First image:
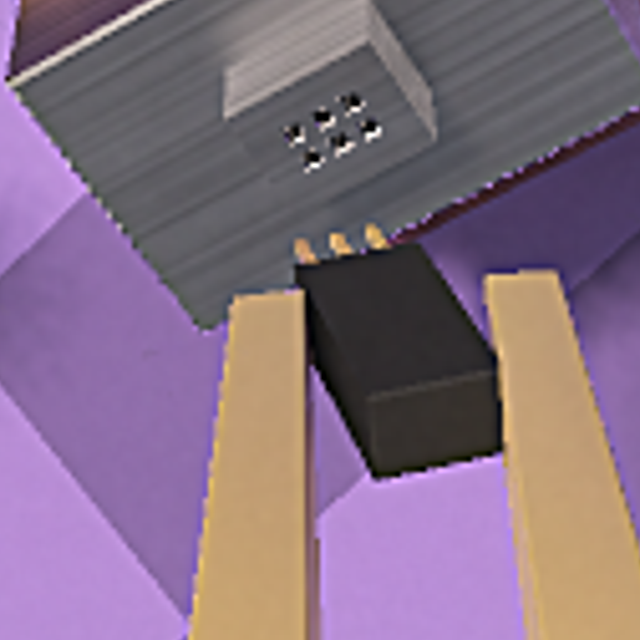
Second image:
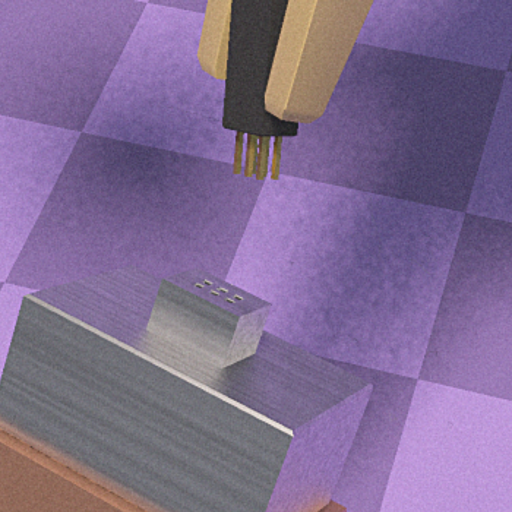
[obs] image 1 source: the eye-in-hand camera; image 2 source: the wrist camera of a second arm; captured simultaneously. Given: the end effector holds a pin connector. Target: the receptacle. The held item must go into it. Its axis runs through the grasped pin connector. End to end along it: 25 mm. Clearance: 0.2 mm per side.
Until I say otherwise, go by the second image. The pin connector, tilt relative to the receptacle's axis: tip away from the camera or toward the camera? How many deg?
toward, 6°
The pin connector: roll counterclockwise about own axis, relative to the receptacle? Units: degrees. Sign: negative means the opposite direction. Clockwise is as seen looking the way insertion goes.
-27
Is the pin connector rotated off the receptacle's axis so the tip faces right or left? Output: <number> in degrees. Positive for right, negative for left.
13
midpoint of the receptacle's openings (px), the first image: (331, 131)
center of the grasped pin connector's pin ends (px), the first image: (337, 254)
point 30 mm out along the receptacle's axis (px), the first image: (342, 362)
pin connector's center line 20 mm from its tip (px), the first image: (417, 388)
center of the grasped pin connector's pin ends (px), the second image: (255, 176)
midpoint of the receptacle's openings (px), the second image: (217, 291)
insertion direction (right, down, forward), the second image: [-0.31, 0.88, 0.35]
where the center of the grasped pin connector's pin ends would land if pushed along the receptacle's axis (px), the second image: (217, 291)
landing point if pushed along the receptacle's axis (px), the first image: (331, 131)
